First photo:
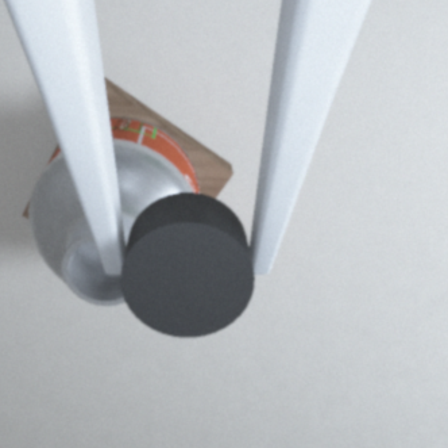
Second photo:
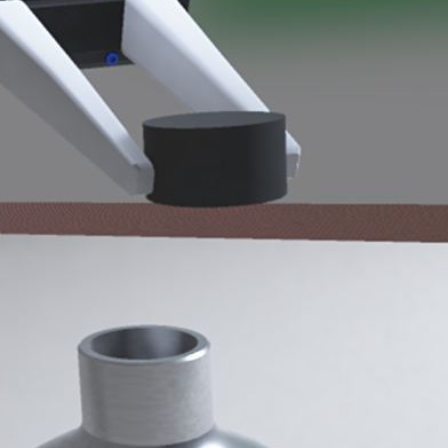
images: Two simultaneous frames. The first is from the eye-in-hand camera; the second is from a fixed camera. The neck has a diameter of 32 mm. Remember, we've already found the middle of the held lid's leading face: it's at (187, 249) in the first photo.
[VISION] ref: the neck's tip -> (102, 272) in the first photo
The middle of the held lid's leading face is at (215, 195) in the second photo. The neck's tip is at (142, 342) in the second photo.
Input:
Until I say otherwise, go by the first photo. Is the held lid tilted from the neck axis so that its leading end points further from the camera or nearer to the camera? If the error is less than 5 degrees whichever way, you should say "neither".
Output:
neither

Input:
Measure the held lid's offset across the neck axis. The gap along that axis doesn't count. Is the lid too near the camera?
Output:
Yes

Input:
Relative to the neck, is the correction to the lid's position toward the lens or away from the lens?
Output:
Away from the lens
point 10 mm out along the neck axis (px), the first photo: (98, 286)
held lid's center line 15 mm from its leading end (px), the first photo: (187, 274)
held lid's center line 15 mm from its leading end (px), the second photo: (213, 139)
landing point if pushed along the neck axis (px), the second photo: (220, 301)
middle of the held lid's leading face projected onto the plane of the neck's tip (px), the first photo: (188, 210)

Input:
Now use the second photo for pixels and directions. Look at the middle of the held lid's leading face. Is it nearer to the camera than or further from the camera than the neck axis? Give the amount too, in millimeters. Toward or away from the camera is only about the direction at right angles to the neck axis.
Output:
35.8 mm further

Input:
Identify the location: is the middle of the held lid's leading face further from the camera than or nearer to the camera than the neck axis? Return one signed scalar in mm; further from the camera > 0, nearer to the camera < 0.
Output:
35.8
